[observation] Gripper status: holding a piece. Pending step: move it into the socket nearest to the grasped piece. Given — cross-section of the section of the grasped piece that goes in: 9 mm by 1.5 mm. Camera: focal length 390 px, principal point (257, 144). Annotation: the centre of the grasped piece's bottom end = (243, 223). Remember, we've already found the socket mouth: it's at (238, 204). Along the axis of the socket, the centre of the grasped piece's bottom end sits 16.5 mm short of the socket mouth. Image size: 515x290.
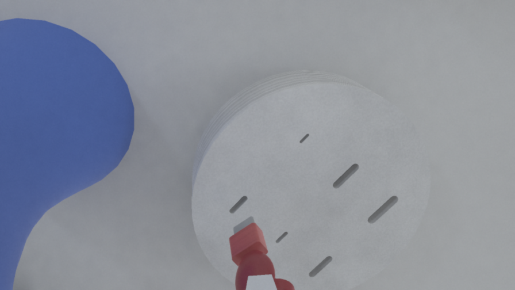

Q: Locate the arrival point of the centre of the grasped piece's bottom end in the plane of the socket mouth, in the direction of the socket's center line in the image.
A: (238, 200)
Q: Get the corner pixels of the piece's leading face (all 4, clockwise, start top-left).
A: (232, 227), (251, 215), (253, 218), (235, 230)
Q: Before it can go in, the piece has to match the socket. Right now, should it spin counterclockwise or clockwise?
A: counterclockwise
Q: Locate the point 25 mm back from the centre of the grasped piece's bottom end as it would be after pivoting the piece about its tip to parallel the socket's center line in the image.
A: (251, 267)
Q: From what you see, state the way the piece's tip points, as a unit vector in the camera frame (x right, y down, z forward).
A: [-0.16, -0.42, 0.89]
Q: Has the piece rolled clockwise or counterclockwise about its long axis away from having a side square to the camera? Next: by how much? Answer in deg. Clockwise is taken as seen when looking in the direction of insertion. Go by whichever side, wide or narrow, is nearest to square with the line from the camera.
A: Counterclockwise, 24.5°
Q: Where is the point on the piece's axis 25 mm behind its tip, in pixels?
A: (253, 270)
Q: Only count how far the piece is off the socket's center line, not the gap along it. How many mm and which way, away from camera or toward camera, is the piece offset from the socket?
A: 1.7 mm toward the camera.
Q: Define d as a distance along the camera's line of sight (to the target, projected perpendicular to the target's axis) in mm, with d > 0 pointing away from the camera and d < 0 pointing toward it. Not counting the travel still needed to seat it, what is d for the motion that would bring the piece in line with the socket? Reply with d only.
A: 1.7
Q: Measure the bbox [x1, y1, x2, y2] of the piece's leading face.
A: [232, 215, 253, 230]
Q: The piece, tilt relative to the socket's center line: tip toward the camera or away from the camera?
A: Toward
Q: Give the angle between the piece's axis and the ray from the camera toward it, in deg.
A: 36.9°
